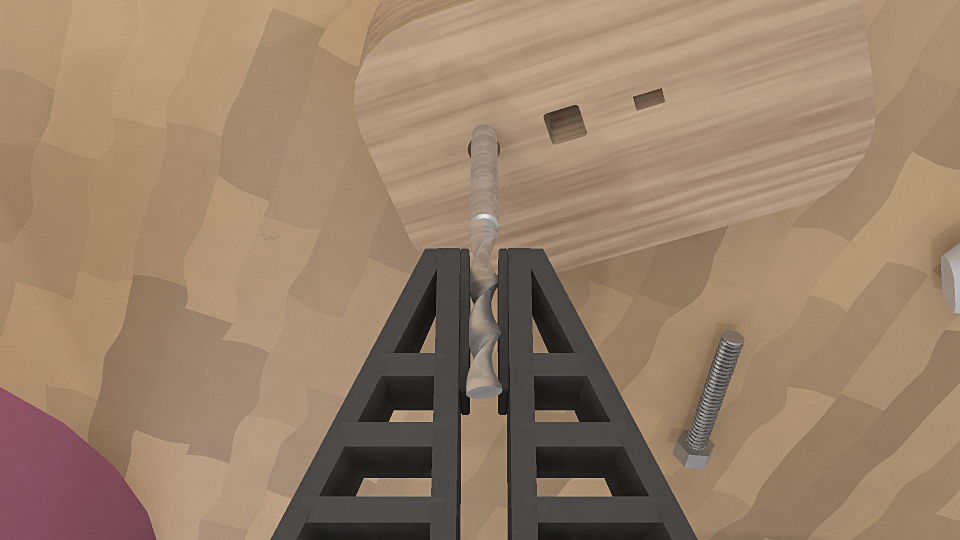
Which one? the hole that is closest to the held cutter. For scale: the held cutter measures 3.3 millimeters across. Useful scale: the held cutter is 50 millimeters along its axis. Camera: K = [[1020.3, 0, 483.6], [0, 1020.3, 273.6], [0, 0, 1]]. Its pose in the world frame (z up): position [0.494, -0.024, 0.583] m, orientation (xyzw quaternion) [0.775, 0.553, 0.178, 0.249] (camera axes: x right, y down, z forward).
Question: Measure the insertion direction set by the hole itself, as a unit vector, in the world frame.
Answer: [0.00, 0.00, -1.00]
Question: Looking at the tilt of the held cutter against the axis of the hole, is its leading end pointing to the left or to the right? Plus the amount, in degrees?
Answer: 0 degrees
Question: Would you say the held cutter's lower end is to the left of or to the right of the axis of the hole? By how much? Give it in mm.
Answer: 0.0 mm
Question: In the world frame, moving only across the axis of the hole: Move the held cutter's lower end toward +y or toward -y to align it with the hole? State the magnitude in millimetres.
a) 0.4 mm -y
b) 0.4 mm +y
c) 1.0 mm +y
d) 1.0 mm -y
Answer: d
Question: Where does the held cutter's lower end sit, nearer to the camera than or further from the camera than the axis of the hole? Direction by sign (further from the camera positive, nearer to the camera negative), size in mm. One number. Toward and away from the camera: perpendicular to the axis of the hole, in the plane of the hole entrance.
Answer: -2.9
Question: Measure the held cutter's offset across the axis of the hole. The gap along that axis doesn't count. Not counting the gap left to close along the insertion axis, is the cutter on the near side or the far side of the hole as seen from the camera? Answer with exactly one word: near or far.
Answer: near
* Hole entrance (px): x=483, y=149
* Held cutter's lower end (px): x=484, y=134
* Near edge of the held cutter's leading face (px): x=484, y=123
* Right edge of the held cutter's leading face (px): x=497, y=134
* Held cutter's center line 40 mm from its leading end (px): x=484, y=326
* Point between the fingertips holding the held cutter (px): x=484, y=266
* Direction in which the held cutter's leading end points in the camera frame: [0.00, -0.58, 0.81]
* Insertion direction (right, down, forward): [0.00, -0.58, 0.81]
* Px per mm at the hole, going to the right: 7.5
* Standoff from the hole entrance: 1.1 mm
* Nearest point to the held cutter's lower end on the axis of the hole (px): x=483, y=153
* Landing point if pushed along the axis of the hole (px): x=484, y=130
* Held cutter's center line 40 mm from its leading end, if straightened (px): x=484, y=326
